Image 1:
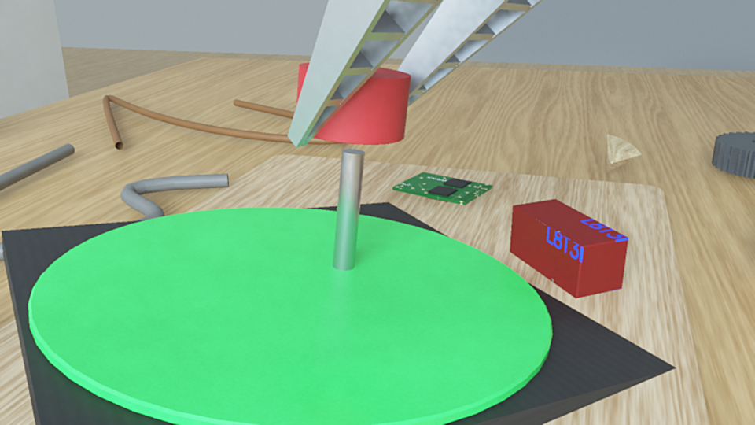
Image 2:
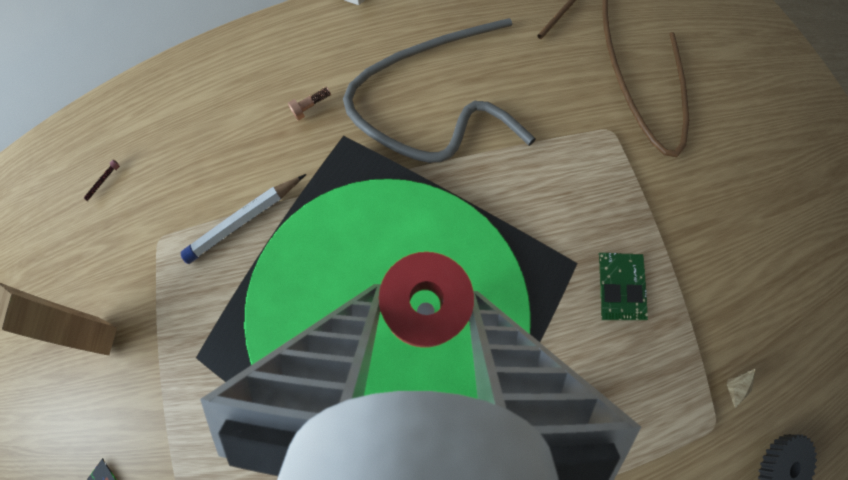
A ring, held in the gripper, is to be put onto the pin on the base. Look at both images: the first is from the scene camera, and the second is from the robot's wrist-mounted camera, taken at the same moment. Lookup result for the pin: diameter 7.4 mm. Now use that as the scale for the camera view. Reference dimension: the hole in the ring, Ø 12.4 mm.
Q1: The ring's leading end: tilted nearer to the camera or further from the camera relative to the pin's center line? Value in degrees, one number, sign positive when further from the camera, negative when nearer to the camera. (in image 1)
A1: 0
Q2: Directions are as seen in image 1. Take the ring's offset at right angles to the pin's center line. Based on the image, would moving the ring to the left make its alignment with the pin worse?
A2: Yes
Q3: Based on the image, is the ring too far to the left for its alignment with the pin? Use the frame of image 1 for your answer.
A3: Yes
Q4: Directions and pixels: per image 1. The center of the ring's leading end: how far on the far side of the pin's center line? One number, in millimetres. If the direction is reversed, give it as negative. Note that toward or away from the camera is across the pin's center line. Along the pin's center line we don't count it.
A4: 0
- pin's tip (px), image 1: (353, 151)
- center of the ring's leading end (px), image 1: (349, 132)
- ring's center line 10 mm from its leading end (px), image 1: (352, 100)
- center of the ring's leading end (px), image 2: (425, 305)
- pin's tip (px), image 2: (425, 311)
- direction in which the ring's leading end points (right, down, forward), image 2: [-0.03, 0.29, 0.96]
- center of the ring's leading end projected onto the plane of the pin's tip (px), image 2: (424, 307)
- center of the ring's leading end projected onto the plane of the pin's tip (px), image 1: (348, 150)
